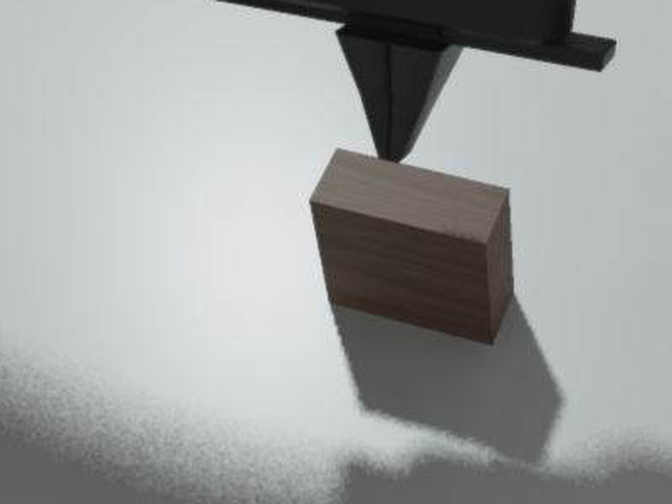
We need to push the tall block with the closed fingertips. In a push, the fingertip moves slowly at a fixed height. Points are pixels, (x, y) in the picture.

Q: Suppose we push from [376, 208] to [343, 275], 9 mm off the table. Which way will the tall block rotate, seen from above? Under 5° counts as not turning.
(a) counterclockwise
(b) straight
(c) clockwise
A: a
